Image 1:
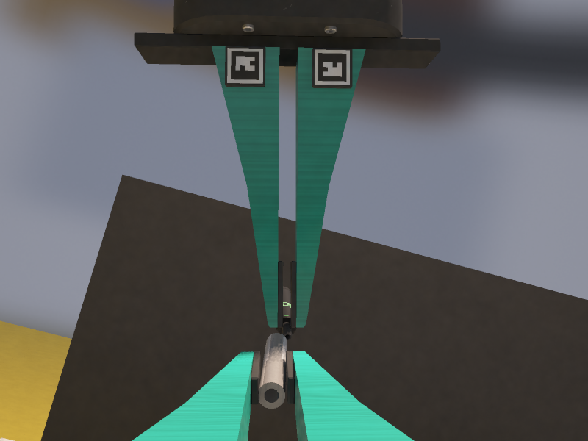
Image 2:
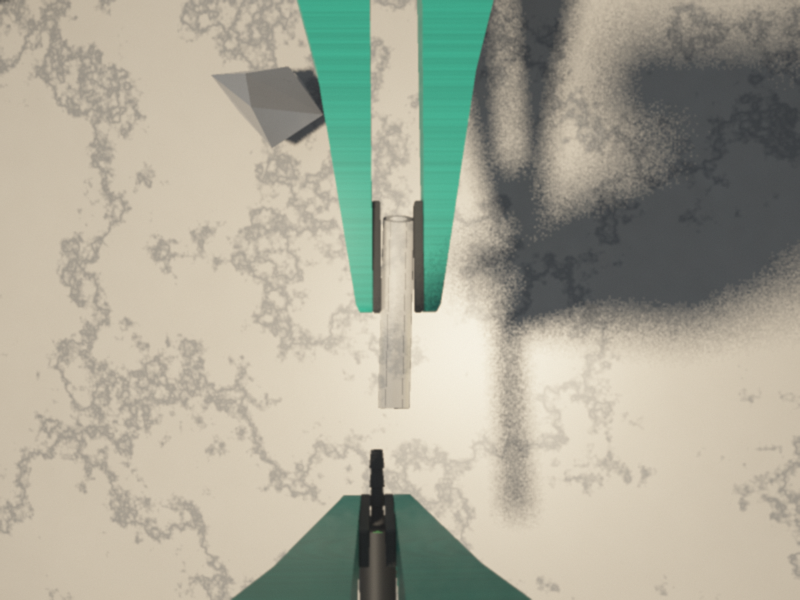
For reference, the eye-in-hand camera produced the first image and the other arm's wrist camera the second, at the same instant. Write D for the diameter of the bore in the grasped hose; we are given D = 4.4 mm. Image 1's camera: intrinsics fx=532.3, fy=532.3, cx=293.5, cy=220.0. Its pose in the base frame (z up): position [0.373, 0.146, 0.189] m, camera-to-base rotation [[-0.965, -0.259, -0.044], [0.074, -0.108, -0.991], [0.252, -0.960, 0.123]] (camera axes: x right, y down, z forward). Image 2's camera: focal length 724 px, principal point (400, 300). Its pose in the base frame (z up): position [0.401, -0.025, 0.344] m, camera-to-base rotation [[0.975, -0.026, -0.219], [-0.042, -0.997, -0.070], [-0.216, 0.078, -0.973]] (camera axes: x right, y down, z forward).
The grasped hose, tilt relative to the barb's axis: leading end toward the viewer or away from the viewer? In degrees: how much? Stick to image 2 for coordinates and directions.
toward, 3°
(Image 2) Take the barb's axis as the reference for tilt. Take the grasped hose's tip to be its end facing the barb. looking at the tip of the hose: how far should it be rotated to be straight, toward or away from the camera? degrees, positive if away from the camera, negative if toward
+3°
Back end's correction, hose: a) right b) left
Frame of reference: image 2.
b
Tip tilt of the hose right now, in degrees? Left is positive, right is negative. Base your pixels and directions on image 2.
+2°
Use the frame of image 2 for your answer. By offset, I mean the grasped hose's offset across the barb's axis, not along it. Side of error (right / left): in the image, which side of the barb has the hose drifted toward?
Right
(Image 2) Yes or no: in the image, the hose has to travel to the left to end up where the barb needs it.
Yes
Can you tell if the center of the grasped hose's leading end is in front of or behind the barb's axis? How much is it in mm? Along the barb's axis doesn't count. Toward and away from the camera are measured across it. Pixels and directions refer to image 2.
in front, 0.2 mm
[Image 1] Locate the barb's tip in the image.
(287, 336)
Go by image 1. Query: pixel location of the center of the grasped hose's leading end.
(276, 342)
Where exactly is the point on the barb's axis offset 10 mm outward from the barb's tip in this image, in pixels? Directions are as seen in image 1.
(288, 343)
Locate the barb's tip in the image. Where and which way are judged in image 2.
(376, 449)
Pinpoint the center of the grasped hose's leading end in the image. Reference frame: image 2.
(393, 408)
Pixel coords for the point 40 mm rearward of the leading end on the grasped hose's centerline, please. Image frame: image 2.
(397, 254)
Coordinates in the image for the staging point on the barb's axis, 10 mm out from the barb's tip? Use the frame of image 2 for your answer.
(376, 410)
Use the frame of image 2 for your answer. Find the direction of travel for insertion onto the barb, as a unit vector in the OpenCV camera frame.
[0.01, 1.00, -0.07]
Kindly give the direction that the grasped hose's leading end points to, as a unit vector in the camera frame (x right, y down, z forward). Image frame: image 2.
[-0.02, 0.99, -0.13]
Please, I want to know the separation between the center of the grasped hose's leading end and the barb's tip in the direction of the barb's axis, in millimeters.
10.4 mm
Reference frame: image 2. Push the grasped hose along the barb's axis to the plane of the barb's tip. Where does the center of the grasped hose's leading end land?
(394, 449)
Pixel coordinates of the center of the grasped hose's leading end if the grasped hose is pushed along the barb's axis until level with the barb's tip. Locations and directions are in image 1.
(276, 336)
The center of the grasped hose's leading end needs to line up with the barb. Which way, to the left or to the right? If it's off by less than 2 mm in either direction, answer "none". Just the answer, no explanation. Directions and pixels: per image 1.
right
